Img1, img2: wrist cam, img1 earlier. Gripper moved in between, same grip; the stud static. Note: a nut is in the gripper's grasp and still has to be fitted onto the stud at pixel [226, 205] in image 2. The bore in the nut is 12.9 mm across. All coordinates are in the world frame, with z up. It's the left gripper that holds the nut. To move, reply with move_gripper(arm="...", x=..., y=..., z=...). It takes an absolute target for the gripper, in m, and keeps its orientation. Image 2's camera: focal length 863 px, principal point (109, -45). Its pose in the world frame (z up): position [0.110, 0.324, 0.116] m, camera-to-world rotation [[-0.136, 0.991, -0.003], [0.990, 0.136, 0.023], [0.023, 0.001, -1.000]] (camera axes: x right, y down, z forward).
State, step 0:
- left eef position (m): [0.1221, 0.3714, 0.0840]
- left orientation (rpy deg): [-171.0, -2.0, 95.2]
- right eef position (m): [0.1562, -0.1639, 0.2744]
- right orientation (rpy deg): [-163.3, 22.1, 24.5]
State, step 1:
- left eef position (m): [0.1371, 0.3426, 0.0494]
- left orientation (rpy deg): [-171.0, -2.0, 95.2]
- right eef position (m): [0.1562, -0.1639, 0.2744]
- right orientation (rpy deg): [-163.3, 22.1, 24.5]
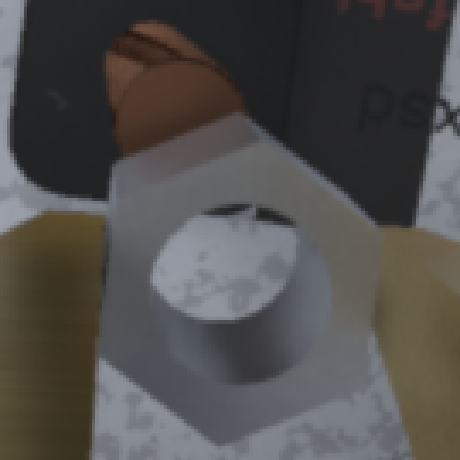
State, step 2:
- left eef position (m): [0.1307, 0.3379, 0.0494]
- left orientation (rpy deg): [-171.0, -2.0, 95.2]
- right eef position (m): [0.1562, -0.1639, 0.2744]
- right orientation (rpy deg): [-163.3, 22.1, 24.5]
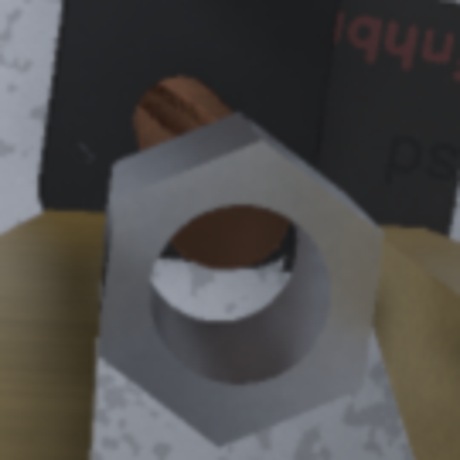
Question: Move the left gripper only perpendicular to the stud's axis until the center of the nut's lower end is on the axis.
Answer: move_gripper(arm="left", x=0.1283, y=0.3386, z=0.0494)

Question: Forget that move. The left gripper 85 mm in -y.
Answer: move_gripper(arm="left", x=0.1307, y=0.2529, z=0.0494)
